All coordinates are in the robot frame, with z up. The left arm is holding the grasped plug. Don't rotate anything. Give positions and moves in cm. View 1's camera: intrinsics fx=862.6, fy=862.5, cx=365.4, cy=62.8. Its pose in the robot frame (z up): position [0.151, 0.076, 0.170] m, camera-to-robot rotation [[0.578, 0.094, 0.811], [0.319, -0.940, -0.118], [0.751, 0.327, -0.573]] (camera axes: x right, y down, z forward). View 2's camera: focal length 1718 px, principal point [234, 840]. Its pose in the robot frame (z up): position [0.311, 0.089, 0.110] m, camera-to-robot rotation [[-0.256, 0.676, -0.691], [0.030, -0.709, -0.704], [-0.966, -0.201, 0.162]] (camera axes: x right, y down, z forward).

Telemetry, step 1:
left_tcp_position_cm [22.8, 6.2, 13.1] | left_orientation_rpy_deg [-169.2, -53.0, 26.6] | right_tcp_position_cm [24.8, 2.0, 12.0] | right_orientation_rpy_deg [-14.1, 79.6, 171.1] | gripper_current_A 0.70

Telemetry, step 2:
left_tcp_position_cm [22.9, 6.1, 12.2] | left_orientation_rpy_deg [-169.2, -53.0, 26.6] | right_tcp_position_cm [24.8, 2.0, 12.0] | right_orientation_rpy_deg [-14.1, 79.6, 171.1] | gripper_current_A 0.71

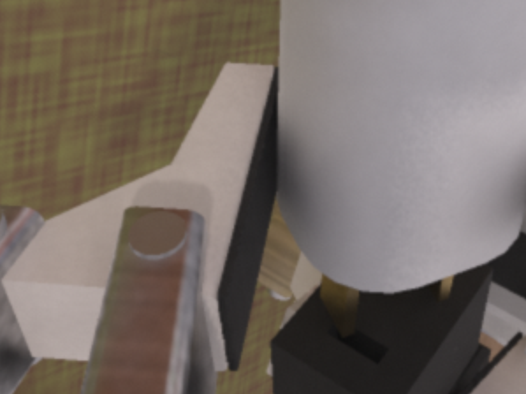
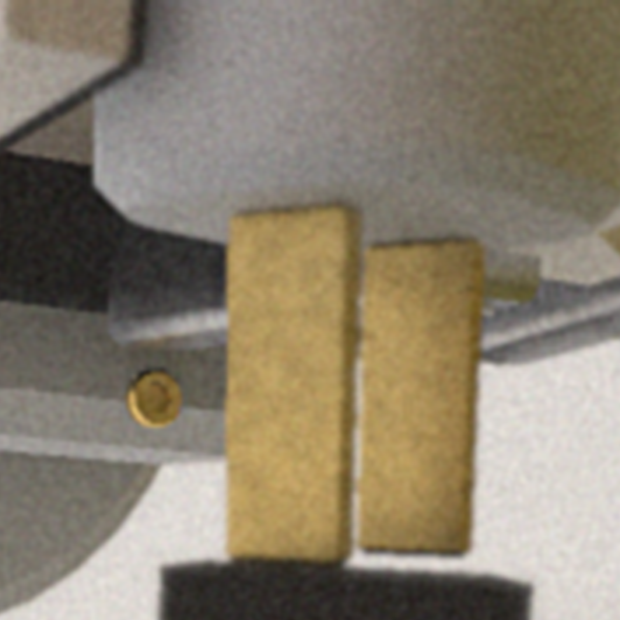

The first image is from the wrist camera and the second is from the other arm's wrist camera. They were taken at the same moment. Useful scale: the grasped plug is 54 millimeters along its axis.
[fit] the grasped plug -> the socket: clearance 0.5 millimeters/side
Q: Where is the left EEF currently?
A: [22.9, 6.1, 12.2]
